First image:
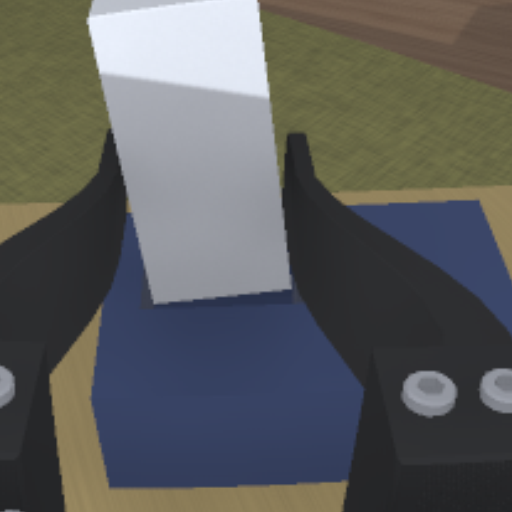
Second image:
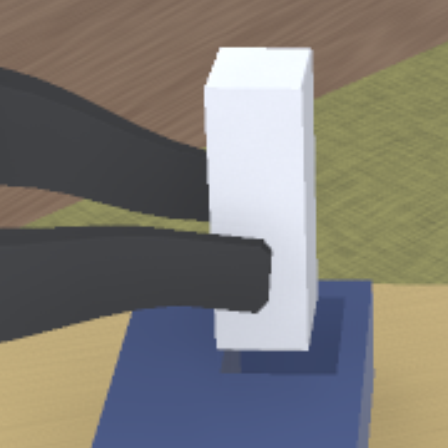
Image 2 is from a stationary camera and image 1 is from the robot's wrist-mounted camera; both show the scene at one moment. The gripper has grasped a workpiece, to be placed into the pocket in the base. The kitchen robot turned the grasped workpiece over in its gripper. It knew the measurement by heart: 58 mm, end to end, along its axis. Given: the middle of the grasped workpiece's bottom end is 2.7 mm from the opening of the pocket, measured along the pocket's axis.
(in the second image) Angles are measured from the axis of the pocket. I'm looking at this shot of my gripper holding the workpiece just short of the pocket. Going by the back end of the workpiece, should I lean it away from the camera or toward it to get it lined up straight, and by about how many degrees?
Toward the camera, 6°

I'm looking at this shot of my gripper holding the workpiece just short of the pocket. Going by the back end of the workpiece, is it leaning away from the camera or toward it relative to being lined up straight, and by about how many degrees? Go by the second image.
Away from the camera, 6°

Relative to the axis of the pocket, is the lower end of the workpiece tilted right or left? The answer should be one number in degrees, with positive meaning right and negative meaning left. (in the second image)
-1

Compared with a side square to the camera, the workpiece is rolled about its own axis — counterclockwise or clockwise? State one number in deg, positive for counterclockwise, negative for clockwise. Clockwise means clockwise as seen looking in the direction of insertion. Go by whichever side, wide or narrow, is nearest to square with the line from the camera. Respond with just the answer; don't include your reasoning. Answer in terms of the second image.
-7
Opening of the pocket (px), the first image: [221, 264]
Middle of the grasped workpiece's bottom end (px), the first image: [221, 264]
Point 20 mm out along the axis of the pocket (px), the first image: [217, 180]
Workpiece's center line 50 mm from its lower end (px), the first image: [180, 27]
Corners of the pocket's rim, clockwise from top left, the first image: [146, 228], [294, 223], [304, 303], [140, 308]
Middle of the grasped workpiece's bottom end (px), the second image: [268, 323]
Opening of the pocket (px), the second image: [284, 333]
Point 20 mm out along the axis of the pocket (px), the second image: [280, 254]
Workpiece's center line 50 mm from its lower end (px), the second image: [261, 104]
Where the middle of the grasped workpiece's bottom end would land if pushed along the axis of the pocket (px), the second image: [269, 334]
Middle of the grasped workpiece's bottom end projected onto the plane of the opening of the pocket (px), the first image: [222, 275]

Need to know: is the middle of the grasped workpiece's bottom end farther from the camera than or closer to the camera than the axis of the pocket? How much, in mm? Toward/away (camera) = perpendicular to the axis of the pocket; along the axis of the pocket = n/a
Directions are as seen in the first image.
Closer, 3.4 mm

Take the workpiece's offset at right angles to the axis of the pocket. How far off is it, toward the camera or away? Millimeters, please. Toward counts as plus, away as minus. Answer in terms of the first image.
+3.4 mm
